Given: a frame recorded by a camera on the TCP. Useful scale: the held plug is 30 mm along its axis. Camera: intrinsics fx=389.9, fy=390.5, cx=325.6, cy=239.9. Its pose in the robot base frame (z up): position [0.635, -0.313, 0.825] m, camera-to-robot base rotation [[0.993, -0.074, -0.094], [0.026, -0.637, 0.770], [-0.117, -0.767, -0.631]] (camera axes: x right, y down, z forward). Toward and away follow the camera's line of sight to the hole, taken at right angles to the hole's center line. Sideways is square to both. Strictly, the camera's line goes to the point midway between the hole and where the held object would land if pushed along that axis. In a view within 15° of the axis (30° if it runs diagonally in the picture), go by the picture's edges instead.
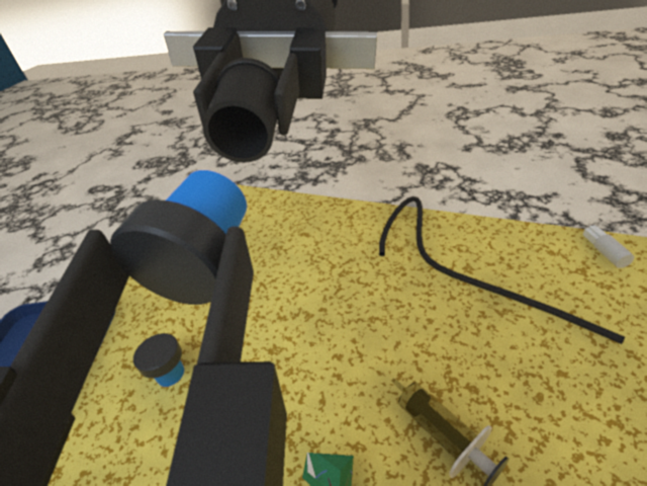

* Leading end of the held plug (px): (216, 197)
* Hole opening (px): (238, 133)
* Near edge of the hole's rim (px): (246, 108)
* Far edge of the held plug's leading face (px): (210, 216)
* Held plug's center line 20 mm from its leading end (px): (184, 243)
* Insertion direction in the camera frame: [0.02, -0.73, 0.69]
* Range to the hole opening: 15.8 cm
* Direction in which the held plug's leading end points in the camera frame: [0.25, -0.71, 0.66]
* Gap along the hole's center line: 39.8 mm
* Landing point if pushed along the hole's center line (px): (238, 128)
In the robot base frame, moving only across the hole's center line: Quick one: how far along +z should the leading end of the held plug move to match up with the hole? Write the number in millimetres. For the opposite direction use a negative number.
-2.1
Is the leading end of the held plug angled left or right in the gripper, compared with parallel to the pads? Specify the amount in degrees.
15° right
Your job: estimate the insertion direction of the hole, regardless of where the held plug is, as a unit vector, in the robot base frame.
[0.01, 0.99, 0.12]
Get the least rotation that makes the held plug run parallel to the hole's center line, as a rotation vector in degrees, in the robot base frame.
[1, -2, 13]
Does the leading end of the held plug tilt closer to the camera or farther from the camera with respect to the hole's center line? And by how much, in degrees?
6° closer
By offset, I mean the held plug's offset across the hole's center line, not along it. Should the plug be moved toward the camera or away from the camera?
away from the camera
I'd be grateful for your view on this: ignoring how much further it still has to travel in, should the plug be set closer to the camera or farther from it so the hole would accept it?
farther
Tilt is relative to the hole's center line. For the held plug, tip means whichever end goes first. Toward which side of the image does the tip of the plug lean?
Right
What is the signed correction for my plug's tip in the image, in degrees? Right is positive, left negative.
-12°
